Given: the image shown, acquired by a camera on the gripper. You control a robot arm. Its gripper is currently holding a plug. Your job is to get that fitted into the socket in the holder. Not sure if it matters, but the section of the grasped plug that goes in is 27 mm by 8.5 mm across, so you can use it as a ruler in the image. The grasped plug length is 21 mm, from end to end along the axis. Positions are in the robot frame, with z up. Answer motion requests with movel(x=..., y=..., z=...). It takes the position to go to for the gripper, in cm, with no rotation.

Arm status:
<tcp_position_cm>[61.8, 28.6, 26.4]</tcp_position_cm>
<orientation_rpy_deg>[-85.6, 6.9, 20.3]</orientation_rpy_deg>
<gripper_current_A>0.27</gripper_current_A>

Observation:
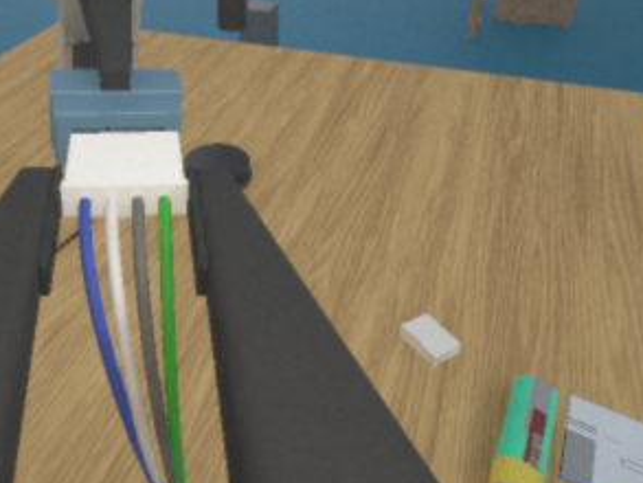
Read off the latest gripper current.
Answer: 0.27 A
